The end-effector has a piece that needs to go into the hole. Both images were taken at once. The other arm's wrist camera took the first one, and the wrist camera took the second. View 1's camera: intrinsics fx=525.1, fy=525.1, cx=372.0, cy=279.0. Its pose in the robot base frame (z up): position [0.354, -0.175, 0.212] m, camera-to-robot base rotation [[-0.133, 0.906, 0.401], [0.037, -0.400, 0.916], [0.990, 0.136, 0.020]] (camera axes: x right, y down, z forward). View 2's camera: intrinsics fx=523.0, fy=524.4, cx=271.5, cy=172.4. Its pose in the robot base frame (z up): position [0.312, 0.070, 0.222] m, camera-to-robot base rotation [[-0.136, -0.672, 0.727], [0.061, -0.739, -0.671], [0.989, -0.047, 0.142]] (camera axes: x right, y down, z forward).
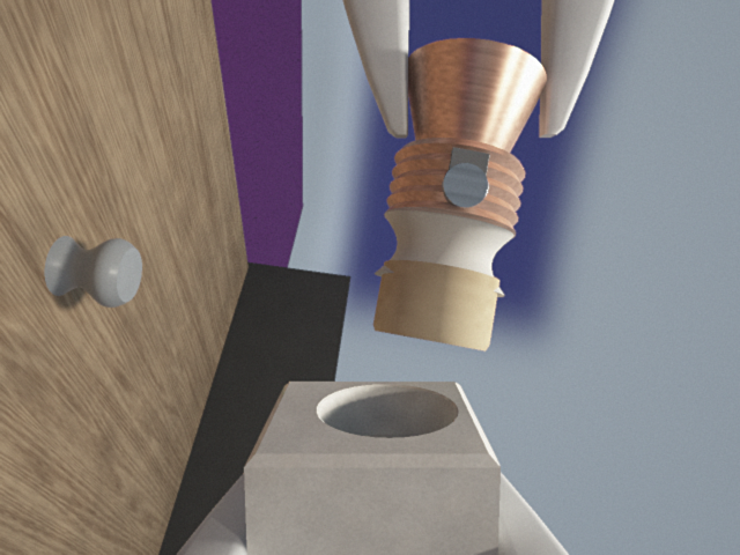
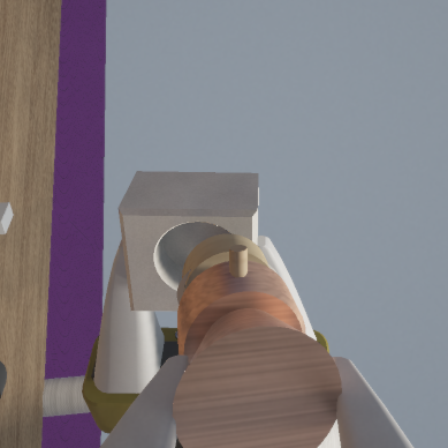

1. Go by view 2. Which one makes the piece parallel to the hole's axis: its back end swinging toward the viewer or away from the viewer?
Away

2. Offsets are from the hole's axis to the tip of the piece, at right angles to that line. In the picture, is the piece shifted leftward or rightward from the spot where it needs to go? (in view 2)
It's shifted rightward.

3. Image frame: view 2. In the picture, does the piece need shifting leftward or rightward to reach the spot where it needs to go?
It needs shifting leftward.

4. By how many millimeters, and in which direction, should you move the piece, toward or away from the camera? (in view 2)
7.1 mm away from the camera

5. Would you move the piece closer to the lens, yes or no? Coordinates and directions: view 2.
No

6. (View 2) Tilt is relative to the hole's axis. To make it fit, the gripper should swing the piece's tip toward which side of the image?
Right
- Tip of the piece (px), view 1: [429, 340]
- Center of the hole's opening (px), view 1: [387, 407]
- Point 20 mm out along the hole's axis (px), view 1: [387, 321]
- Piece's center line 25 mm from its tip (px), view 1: [446, 237]
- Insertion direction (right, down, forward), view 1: [0.00, 0.99, 0.13]
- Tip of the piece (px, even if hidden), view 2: [225, 272]
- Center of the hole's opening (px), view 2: [199, 260]
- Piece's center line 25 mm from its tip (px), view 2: [235, 309]
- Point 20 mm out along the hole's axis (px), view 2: [192, 298]
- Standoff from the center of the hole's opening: 14.1 mm
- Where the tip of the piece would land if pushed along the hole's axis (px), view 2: [228, 247]
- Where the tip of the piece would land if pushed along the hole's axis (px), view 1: [428, 398]
